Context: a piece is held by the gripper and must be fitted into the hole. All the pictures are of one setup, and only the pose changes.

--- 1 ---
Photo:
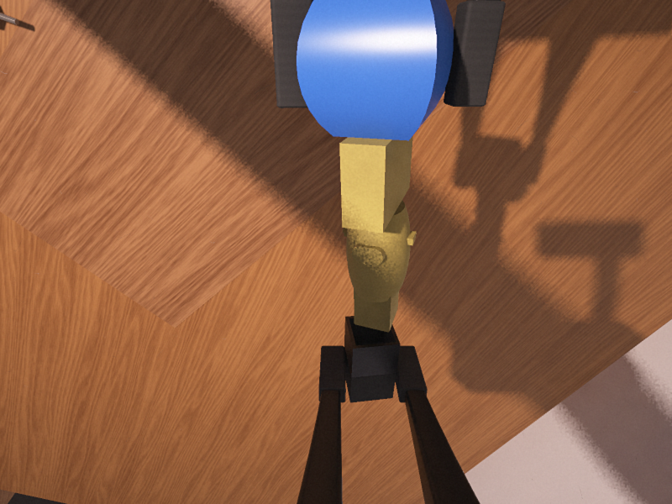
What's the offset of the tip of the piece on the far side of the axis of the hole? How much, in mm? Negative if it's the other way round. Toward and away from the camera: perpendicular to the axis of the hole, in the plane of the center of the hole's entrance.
1

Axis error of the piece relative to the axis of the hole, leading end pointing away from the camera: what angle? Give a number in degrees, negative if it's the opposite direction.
1

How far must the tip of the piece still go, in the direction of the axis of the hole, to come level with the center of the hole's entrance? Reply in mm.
6 mm

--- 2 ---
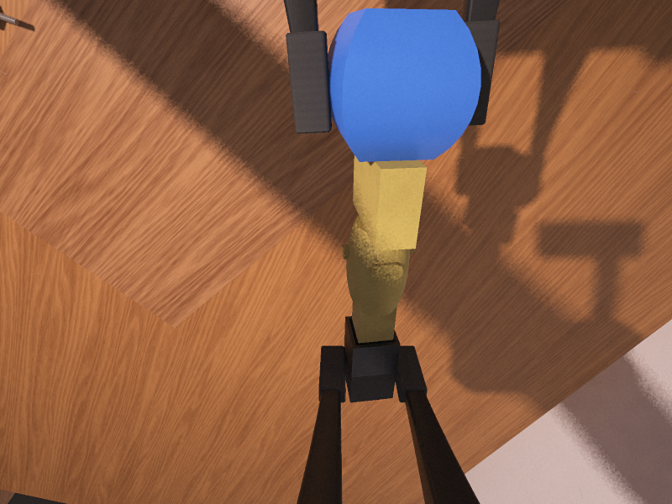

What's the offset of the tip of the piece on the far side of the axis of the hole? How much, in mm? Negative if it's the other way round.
0

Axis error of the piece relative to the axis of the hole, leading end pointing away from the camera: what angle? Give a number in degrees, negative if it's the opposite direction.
0

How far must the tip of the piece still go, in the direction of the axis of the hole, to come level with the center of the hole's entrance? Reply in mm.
0 mm

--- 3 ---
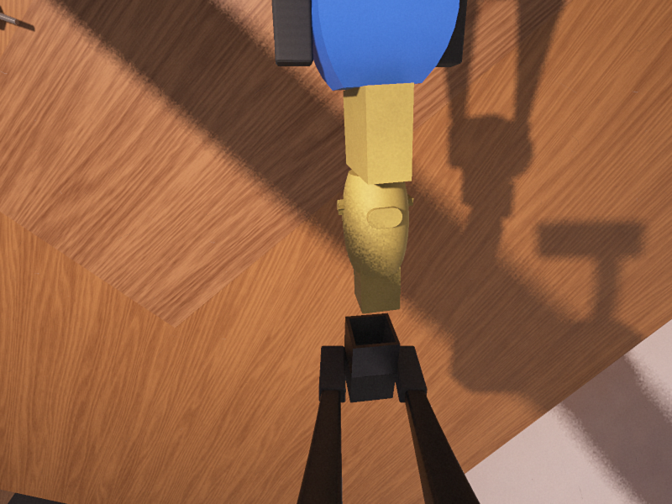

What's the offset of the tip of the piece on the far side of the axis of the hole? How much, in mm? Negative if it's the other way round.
-4

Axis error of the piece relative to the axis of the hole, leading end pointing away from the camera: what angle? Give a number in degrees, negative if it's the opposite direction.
-7

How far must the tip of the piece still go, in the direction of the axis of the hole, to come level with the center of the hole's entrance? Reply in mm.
18 mm

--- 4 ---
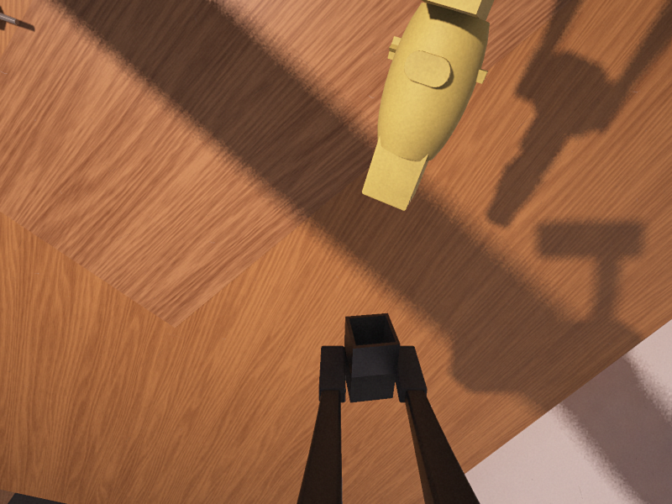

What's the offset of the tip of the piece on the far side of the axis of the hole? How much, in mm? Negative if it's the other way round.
-5

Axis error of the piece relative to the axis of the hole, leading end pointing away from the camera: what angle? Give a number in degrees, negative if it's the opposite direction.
3

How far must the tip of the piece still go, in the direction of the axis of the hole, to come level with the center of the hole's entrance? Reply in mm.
61 mm

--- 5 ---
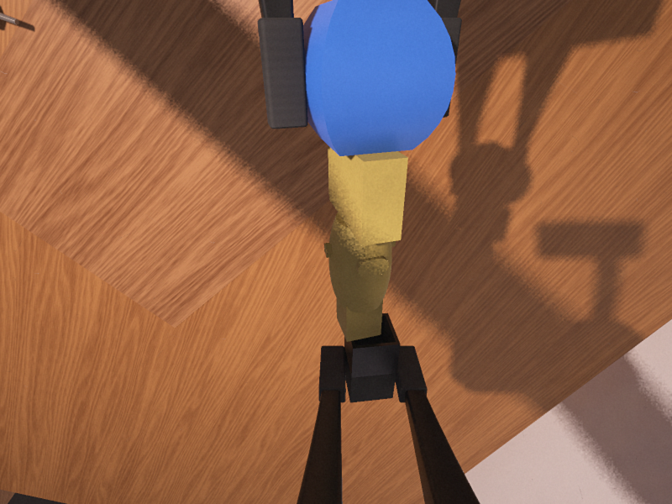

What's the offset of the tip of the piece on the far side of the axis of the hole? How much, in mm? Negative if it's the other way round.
-1

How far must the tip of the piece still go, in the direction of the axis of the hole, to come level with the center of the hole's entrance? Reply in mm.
2 mm

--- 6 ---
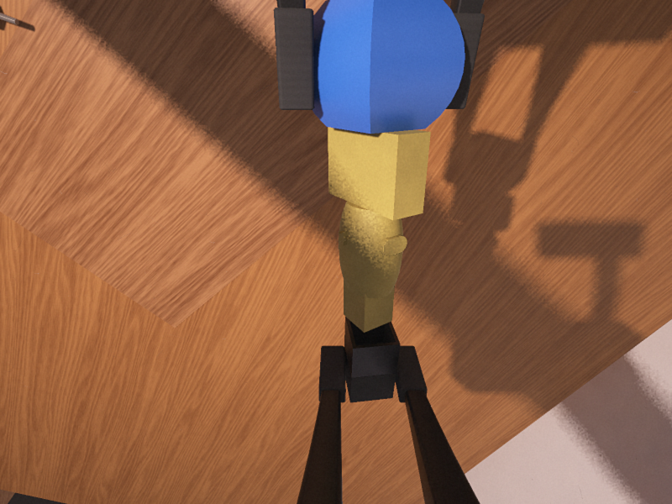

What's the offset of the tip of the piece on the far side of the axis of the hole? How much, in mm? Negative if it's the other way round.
1

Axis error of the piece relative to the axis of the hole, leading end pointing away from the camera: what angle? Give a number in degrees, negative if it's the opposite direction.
-6

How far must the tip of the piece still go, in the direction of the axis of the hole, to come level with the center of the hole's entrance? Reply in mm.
5 mm

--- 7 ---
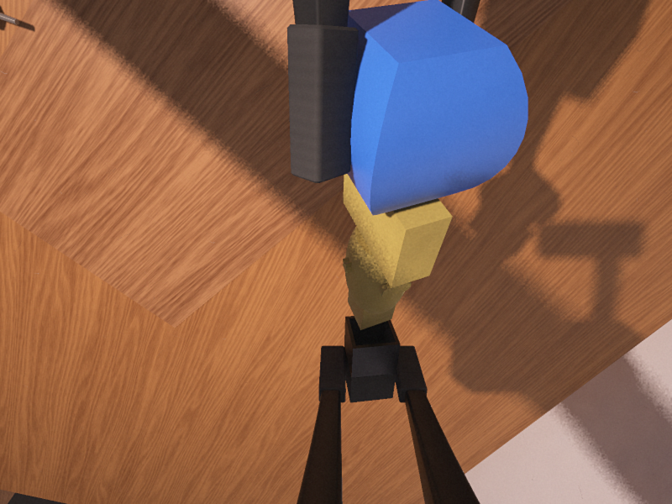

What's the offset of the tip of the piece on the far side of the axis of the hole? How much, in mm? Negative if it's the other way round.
7

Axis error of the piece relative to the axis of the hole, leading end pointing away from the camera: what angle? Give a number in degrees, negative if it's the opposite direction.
21

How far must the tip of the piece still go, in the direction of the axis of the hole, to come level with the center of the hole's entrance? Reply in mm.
4 mm
